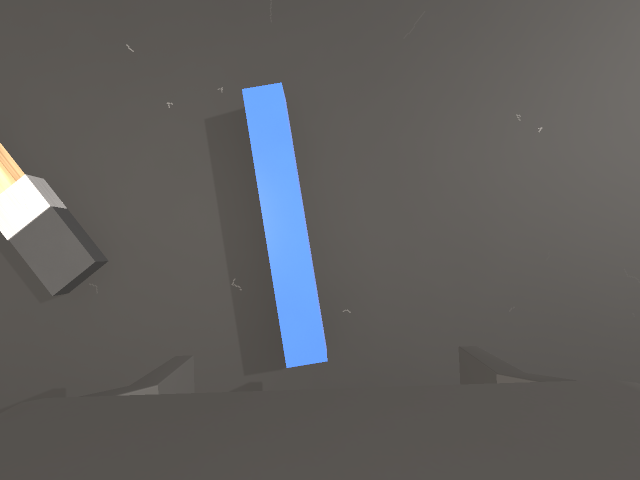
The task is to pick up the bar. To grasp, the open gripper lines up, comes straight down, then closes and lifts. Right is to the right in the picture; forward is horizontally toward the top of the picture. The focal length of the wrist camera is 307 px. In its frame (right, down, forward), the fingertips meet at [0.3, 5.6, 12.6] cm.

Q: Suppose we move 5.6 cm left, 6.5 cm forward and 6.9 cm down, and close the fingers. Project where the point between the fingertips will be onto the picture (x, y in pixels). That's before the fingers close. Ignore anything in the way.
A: [238, 228]

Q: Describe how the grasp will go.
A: It's held firmly, and lifts cleanly.
